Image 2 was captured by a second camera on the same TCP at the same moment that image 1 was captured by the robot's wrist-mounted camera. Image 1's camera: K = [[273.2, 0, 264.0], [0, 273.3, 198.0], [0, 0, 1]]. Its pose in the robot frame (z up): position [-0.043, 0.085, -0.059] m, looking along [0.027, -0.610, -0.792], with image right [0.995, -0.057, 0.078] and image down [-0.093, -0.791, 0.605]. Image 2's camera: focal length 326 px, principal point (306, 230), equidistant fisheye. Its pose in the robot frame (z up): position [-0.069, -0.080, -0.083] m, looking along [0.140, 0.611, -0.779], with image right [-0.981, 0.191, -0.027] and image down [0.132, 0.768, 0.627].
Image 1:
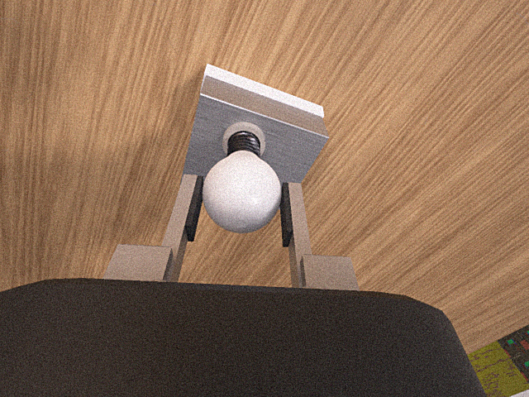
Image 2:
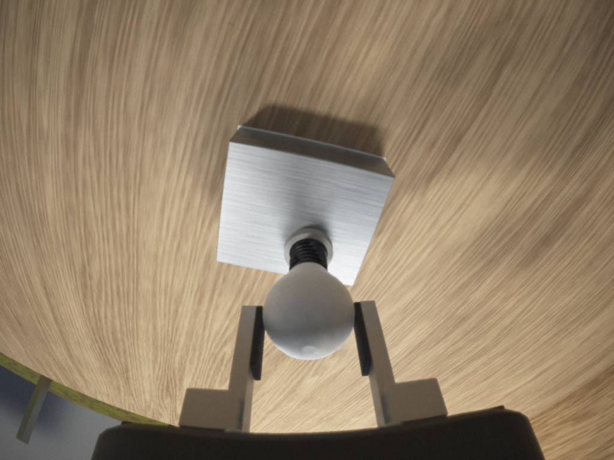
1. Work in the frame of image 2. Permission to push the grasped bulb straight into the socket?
Yes. It's lined up and straight, so guide it straight in.
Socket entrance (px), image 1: (243, 145)
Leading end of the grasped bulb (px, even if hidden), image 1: (244, 145)
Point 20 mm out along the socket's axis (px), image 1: (242, 168)
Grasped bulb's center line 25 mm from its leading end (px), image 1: (242, 175)
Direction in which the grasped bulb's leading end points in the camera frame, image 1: [-0.03, -0.70, 0.71]
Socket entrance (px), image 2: (308, 254)
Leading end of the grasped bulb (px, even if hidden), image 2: (308, 254)
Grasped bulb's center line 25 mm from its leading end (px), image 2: (308, 291)
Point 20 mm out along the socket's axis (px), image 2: (308, 282)
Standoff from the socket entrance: 0 mm
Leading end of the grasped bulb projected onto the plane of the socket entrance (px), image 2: (308, 254)
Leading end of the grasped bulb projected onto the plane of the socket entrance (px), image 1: (244, 145)
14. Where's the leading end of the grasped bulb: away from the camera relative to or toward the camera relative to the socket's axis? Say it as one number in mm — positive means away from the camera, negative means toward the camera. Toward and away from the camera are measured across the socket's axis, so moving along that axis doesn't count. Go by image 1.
0
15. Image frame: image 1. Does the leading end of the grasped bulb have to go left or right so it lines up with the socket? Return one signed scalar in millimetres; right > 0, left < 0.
0
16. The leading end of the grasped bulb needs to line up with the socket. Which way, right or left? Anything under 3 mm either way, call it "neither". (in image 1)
neither
